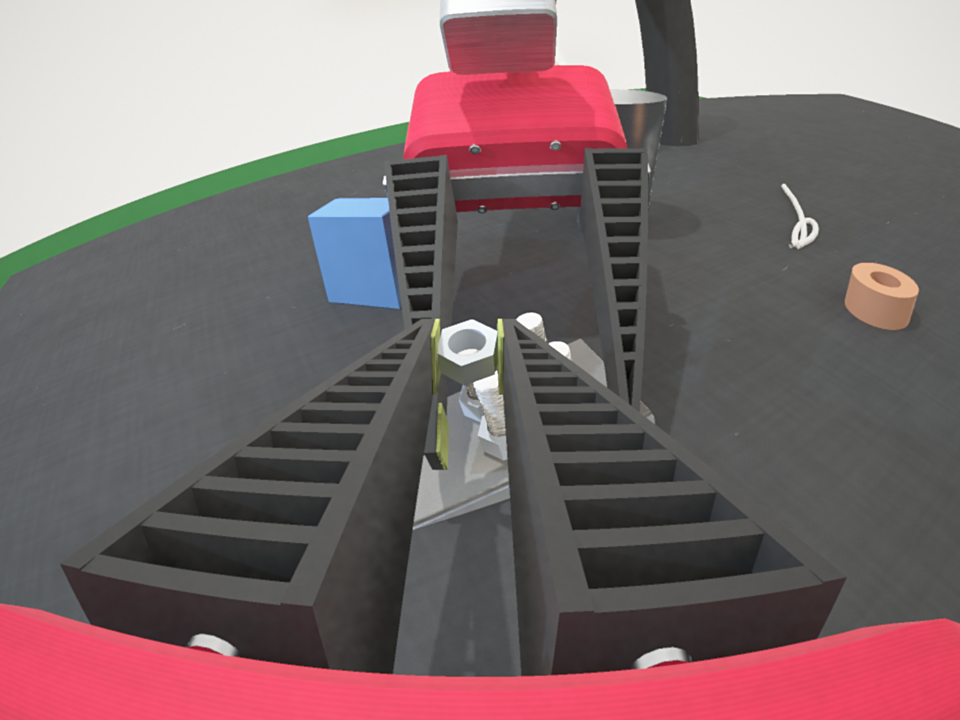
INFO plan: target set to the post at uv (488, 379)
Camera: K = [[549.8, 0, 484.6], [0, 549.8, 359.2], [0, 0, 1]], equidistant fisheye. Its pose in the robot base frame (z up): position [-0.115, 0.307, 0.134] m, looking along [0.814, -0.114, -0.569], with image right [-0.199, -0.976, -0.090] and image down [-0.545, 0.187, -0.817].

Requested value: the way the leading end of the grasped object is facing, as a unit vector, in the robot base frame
[0.19, -0.04, -0.98]
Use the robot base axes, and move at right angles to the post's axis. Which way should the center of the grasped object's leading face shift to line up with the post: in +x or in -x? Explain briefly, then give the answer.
Move right ≈ 3.6 mm, along [-0.01, -0.99, 0.16]
Move away from the camera ≈ 8.5 mm, along [1.00, 0.00, 0.02]
x: 3.6 × -0.01 + 8.5 × 1.0 = 8.5 mm
Answer: +x
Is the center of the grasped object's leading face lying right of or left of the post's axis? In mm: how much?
Left, 3.6 mm
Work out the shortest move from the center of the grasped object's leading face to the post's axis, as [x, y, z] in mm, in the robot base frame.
[8.5, -3.5, 0.8]
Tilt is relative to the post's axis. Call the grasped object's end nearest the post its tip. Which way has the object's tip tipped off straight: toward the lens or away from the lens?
Away from the lens, by 9°.
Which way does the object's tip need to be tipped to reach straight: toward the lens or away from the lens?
Toward the lens, by 9°.
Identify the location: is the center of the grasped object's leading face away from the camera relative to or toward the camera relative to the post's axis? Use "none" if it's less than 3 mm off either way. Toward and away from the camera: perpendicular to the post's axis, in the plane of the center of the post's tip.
Toward
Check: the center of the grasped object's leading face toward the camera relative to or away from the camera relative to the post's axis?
Toward
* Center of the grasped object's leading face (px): [470, 362]
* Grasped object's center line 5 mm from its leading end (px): [468, 350]
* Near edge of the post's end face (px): [491, 388]
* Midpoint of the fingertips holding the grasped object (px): [468, 346]
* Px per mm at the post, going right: 3.1
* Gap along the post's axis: 15.0 mm
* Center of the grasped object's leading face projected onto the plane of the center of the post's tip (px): [482, 399]
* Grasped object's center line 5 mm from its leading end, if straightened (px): [465, 349]
